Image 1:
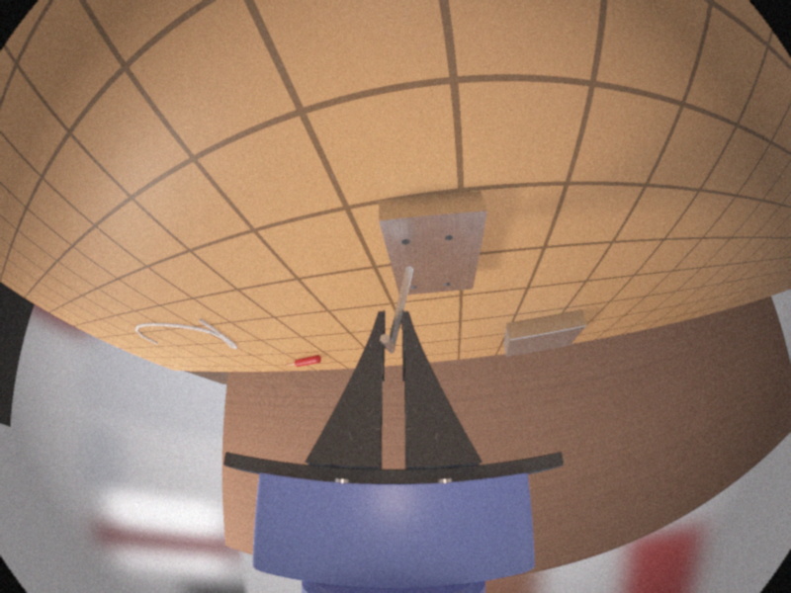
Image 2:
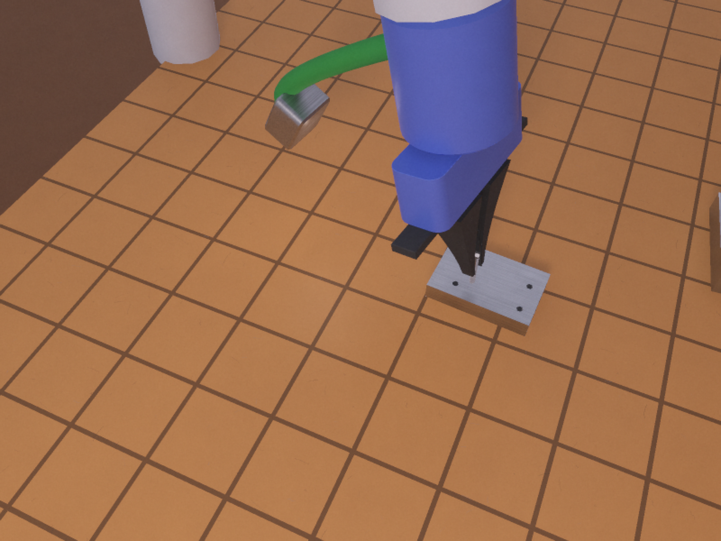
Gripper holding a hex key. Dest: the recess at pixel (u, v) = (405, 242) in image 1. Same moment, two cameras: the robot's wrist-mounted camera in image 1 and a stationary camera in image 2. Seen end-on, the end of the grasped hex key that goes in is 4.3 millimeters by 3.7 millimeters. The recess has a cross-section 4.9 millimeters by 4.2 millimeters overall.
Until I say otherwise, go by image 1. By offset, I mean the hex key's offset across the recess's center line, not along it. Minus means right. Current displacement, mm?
-1.1 mm
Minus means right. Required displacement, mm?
1.1 mm
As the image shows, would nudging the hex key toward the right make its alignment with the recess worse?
Yes
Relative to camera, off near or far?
Far
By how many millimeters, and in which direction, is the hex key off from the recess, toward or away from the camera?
11.0 mm away from the camera
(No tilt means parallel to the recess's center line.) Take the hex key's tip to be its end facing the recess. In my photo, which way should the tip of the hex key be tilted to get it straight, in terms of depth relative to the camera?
Away from the camera
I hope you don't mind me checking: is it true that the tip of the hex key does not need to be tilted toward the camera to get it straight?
Yes
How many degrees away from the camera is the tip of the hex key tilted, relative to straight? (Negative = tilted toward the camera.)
-2°
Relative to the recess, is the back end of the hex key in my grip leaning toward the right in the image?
No
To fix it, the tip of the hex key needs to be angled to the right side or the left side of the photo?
It needs to be angled to the left side.
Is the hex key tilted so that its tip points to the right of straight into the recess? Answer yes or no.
yes
